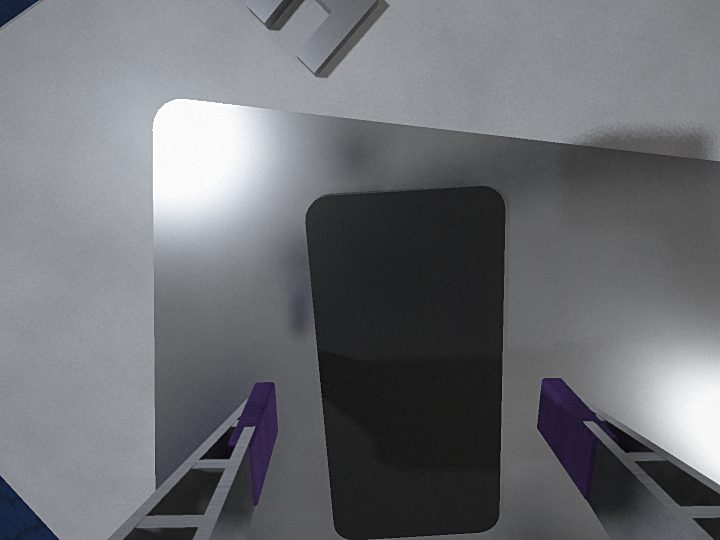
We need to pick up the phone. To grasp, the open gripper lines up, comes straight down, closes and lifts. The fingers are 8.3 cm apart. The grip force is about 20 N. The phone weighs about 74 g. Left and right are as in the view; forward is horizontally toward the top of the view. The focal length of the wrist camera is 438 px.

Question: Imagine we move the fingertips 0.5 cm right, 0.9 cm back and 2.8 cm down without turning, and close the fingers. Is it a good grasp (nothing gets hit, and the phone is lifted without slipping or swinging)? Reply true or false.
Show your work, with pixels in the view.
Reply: Open fingertips: (303, 388) and (519, 385)
Their height above the table: 1.1 cm
Way in: clear.
Between the pads: nothing. They close 0.3 cm short of it.
Answer: false

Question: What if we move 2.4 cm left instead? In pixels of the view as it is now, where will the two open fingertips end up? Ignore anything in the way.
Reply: (201, 408) and (464, 404)

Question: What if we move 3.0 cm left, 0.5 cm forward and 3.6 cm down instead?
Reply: (216, 345) and (427, 342)

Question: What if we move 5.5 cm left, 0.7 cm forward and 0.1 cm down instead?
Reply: (100, 388) and (367, 384)
